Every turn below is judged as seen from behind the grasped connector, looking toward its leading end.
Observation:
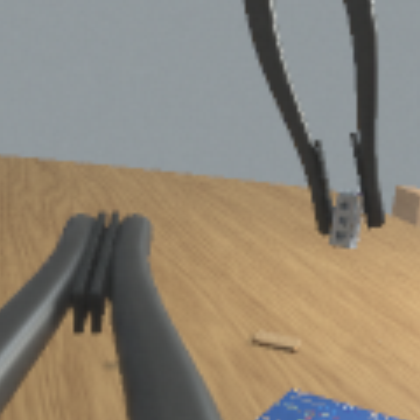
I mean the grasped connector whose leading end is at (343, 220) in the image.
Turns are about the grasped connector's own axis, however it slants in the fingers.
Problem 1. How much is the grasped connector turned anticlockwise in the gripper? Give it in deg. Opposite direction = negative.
21
